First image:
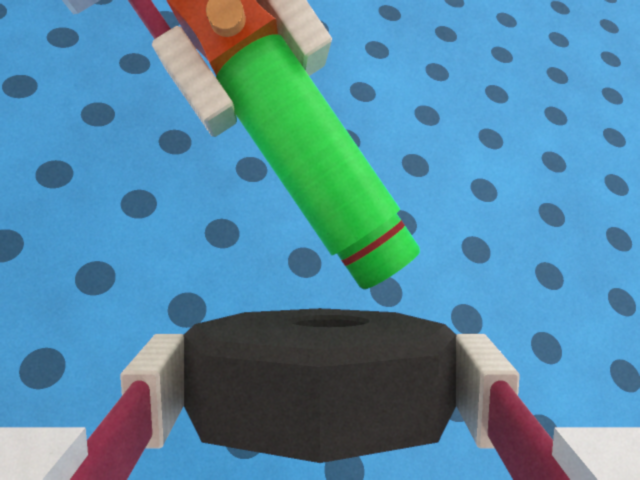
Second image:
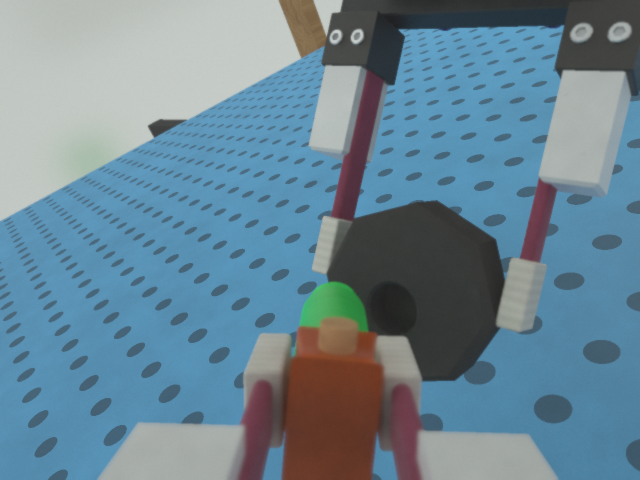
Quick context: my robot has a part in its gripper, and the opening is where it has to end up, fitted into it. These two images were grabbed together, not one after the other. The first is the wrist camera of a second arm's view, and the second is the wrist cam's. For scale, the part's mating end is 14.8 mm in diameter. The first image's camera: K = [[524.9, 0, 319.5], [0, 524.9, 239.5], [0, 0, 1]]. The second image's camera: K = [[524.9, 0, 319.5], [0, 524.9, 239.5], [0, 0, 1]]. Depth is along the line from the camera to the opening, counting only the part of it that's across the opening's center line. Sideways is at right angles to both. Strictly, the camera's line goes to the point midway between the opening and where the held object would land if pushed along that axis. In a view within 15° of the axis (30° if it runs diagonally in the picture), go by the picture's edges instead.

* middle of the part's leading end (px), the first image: [391, 269]
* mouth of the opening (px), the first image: [328, 320]
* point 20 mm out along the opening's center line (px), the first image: [328, 222]
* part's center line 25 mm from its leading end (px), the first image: [322, 169]
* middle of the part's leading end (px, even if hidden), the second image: [333, 306]
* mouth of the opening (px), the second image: [391, 310]
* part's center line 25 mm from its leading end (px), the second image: [333, 338]
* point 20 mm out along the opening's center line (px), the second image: [353, 326]
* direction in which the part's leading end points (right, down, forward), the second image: [0.03, -0.18, 0.98]
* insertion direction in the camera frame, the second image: [0.59, -0.10, 0.80]
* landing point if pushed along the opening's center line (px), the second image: [353, 299]
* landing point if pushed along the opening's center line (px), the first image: [391, 320]

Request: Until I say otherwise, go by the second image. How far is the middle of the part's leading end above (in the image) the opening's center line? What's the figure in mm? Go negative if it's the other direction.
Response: 6.9

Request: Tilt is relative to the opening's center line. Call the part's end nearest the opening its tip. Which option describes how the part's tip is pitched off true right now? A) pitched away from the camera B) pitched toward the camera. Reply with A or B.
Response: A

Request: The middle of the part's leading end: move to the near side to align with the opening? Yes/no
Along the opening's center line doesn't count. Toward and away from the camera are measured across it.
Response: yes

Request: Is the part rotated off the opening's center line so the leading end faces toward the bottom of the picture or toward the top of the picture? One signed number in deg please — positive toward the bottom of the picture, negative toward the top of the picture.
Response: -17.3

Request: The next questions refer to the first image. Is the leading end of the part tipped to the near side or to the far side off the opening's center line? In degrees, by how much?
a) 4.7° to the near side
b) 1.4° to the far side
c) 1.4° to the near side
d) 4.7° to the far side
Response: d

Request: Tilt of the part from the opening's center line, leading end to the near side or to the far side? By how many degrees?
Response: 4.7° to the far side
